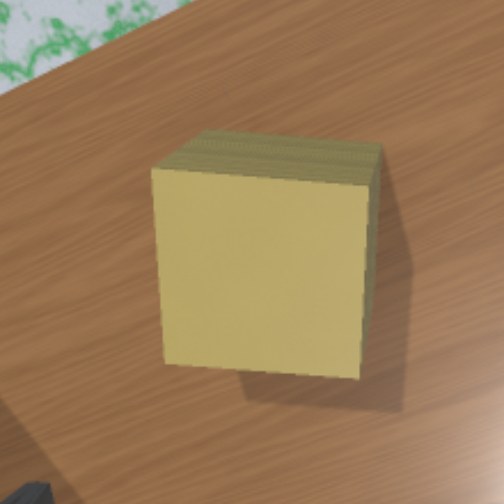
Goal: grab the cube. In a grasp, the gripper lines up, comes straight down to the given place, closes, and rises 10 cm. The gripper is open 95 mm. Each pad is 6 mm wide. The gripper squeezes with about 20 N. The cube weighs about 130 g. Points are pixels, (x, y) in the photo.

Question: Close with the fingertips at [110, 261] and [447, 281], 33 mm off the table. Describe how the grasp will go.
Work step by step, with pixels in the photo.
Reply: Way in: clear.
The fingers overlap it by 20 mm from their tips.
Width at the pads: 52 mm
Once gripped, the pads press on it head-on.
Weight: about 130 g
Center of mass: [279, 247], 5 mm horizontally from the middle of where it's gripped
The pads can hold that.
Answer: It's held firmly, and lifts cleanly.
